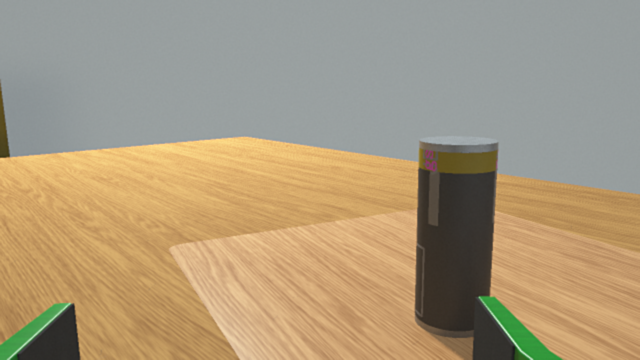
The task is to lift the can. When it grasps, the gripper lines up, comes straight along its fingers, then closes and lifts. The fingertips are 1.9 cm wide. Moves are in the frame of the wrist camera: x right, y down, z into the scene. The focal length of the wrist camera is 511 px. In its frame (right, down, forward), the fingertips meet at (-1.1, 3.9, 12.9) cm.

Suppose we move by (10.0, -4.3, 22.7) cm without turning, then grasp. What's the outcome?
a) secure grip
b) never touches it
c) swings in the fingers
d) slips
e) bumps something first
a

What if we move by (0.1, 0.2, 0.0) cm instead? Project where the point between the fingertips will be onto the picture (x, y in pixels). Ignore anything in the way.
(282, 341)

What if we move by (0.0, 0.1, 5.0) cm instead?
(288, 294)

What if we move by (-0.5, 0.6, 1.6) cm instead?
(264, 340)

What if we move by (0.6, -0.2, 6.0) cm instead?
(306, 280)

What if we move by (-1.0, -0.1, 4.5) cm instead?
(258, 292)

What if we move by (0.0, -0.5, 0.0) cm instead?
(276, 316)

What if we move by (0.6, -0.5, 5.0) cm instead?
(307, 279)
